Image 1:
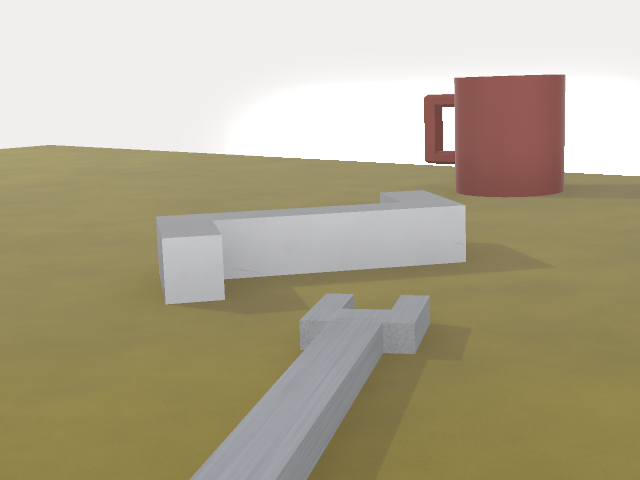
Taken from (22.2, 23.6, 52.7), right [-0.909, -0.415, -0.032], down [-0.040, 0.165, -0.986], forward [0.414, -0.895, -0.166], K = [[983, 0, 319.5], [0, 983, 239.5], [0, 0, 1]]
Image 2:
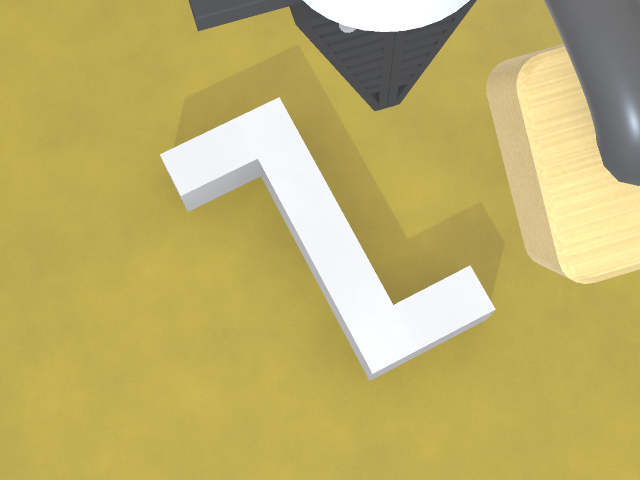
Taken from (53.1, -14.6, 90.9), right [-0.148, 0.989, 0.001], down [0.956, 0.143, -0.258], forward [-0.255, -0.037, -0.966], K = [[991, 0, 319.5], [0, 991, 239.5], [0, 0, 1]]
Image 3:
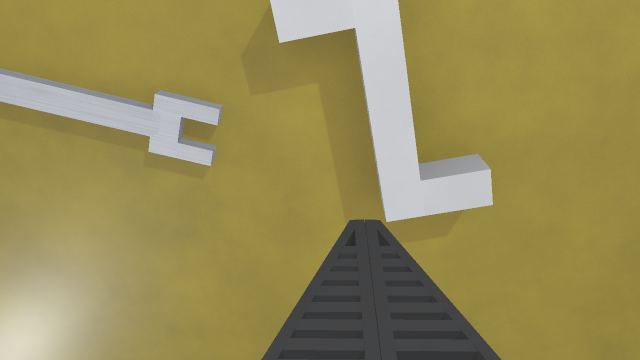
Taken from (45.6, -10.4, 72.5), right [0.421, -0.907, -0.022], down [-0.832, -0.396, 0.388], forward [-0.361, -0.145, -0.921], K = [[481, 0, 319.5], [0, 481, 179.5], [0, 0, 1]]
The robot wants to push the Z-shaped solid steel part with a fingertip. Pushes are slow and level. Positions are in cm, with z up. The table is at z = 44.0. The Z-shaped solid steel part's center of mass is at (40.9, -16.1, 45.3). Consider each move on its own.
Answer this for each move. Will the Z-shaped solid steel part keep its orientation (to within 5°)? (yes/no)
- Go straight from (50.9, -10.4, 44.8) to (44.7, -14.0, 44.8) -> yes
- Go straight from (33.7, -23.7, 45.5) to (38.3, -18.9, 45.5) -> yes
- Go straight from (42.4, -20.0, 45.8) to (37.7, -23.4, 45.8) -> no
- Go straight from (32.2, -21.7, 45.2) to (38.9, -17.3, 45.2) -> yes
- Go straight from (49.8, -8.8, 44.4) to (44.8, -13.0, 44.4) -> yes
